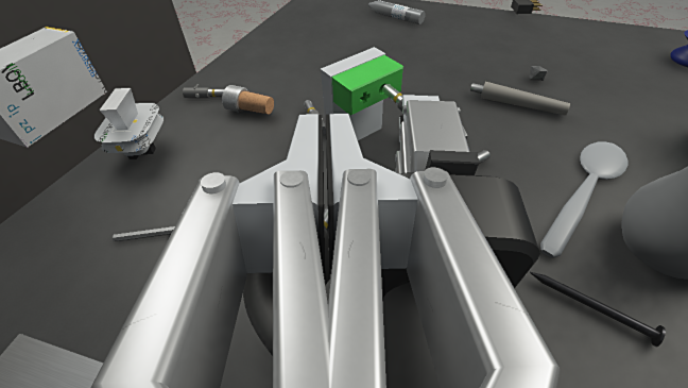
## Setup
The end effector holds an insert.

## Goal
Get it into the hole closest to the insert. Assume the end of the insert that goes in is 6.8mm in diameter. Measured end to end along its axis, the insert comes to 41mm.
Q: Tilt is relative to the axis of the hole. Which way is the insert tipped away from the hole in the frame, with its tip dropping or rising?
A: rising
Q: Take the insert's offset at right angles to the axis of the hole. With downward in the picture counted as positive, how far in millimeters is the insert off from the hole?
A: -1 mm
